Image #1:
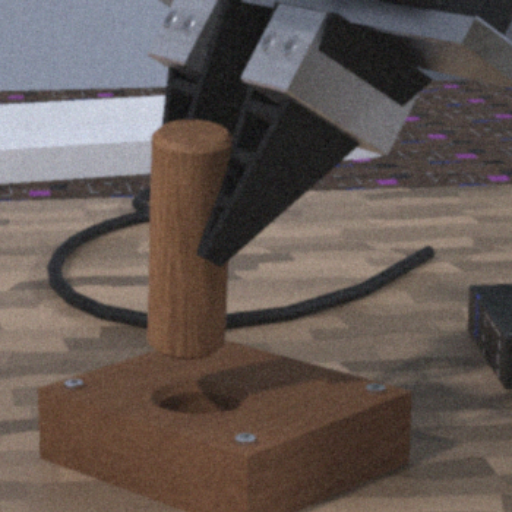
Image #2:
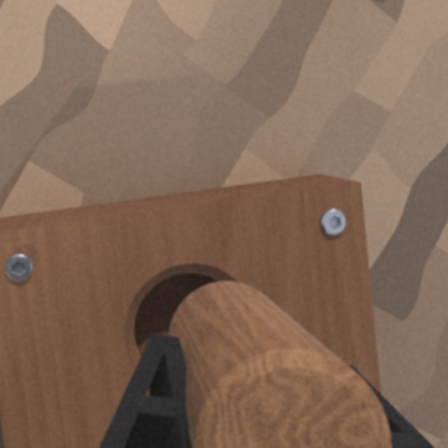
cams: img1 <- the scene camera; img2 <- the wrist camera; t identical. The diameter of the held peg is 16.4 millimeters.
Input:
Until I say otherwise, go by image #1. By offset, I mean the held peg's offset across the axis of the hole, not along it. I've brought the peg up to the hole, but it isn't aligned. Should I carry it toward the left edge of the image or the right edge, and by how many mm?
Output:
The right edge, 3.0 mm
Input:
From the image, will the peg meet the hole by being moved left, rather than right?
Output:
No
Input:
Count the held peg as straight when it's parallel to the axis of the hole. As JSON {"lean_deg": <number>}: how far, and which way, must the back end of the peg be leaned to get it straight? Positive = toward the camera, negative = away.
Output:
{"lean_deg": -10.5}
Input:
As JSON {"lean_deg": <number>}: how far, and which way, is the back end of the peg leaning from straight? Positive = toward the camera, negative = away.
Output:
{"lean_deg": 10.5}
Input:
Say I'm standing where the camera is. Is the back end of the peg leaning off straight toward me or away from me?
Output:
Toward
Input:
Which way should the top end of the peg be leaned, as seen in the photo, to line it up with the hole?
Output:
Left
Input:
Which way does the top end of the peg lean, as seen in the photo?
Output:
Right
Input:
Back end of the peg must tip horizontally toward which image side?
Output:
Left
